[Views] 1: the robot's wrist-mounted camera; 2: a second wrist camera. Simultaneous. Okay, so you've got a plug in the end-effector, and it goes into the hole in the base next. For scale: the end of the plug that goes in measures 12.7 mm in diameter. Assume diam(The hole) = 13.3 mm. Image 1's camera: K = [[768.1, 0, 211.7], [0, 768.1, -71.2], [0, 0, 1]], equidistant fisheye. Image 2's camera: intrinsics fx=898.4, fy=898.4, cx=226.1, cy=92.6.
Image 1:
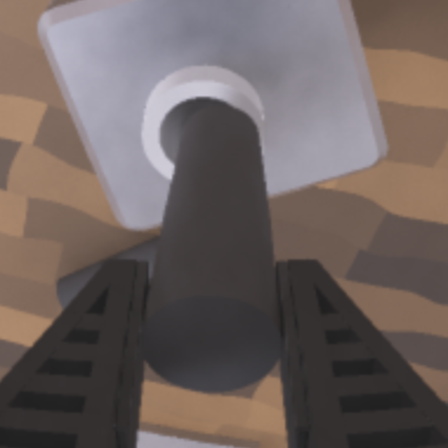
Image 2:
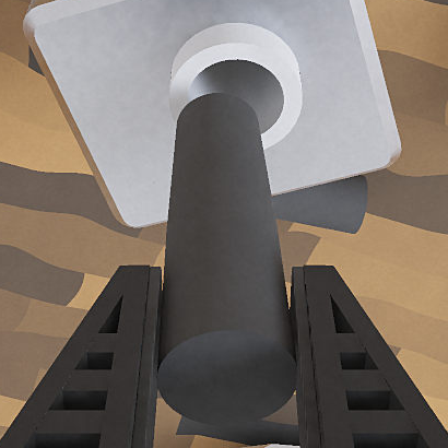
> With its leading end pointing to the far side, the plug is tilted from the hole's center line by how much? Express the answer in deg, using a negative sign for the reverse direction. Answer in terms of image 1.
0
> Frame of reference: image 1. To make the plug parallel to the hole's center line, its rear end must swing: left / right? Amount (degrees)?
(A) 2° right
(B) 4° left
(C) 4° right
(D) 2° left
A
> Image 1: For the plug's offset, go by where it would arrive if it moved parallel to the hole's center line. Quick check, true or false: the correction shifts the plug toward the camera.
False
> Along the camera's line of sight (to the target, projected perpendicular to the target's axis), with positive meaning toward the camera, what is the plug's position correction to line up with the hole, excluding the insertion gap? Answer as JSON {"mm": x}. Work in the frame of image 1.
{"mm": -1.7}
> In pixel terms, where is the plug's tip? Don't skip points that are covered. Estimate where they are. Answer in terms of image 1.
(220, 139)
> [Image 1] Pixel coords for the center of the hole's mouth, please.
(203, 136)
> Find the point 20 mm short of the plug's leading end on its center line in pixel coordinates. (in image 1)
(217, 219)
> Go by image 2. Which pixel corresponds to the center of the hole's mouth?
(235, 101)
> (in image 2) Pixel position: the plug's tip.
(217, 127)
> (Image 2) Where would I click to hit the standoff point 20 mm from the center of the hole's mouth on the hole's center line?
(237, 193)
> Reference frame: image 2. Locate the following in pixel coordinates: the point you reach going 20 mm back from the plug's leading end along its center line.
(221, 225)
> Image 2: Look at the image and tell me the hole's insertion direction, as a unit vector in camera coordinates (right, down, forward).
[0.00, -0.54, 0.84]
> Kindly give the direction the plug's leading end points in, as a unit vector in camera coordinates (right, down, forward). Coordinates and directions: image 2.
[-0.03, -0.54, 0.84]
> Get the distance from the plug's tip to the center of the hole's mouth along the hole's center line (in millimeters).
3.9
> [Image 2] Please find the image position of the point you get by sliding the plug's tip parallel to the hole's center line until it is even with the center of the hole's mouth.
(217, 111)
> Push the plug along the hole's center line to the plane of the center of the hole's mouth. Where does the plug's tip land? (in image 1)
(220, 126)
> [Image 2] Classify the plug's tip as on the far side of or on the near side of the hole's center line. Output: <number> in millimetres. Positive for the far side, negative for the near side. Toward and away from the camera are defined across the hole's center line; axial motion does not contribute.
1.7
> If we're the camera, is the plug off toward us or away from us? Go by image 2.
away from us
